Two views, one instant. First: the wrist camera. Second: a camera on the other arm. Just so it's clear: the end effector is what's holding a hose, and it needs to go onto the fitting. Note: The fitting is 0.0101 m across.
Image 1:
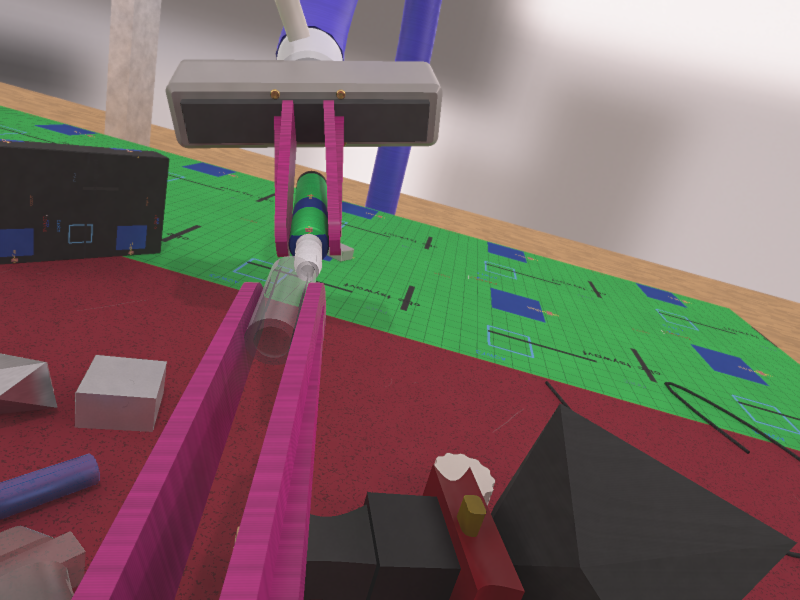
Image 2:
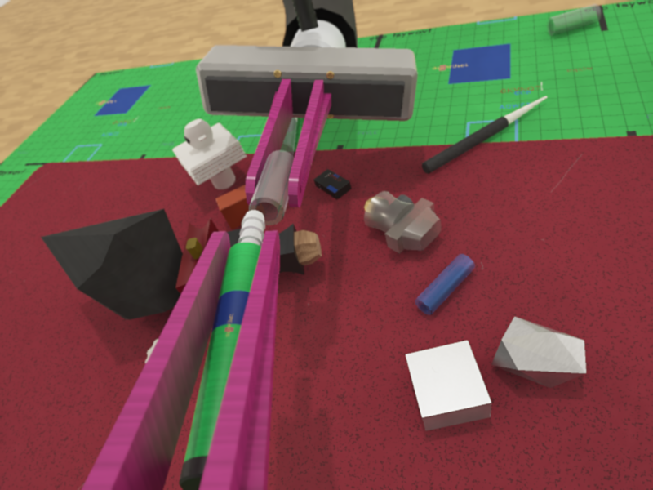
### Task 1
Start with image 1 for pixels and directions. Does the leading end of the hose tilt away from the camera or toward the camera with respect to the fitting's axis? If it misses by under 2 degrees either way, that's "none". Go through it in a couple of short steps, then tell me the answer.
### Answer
If it were straight, the hose would be seen about 25° from end-on
It's seen about 29° from end-on
Its back end leans 29 - 25 = 4° away from the camera, so its leading end points toward the camera
=> Toward
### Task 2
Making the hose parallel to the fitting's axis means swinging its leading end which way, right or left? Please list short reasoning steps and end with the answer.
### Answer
Leading end at (293, 276)
30 mm back along its center line: (278, 322)
If it were straight, that would be at (288, 319)
The difference has a component of 10.0 px left
At about 3.46 px/mm, that's 10.0 / 3.46 = 2.9 mm
Its back end leans asin(2.9 / 30) = 6° that way, so its leading end points right
=> Left
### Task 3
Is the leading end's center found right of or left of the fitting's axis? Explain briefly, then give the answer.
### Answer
Leading end at (293, 276), fitting at (307, 271)
Gap along the axis ≈ 3.6 mm
Pushed straight on, it lands at (293, 271)
Its miss has a component of 13.8 px left
Scale that way ≈ 2.91 px/mm
Offset = 13.8 / 2.91 = 4.7 mm
=> Left
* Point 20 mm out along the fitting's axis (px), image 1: (306, 297)
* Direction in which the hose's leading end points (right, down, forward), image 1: [-0.02, -0.50, 0.87]
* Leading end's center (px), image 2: (266, 211)
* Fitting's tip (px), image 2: (254, 217)
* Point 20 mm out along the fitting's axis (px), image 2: (259, 189)
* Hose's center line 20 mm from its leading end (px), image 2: (274, 186)
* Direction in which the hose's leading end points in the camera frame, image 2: [-0.09, 0.65, -0.75]
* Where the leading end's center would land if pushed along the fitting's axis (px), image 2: (265, 217)
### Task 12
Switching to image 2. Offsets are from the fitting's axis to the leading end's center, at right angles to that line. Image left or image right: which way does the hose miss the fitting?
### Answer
Image right
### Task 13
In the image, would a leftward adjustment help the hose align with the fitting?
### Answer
Yes
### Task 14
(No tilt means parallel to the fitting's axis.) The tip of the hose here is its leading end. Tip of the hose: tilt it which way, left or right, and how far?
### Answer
6° to the right
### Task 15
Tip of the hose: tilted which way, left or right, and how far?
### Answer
6° to the left
